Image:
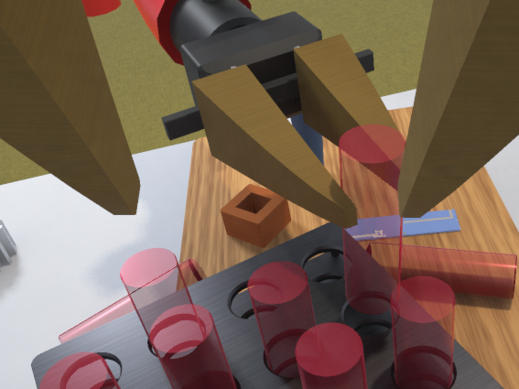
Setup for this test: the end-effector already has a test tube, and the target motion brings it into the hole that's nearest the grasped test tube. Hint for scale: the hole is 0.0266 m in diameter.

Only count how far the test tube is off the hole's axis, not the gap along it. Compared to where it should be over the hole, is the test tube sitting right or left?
right

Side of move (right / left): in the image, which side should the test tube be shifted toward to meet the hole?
Left

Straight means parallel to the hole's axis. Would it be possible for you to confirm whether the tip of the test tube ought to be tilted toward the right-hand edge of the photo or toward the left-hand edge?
It ought to be tilted toward the right-hand edge.

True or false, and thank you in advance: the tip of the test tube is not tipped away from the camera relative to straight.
False

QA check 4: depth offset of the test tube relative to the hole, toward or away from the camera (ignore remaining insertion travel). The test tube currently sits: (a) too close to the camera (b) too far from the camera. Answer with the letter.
a
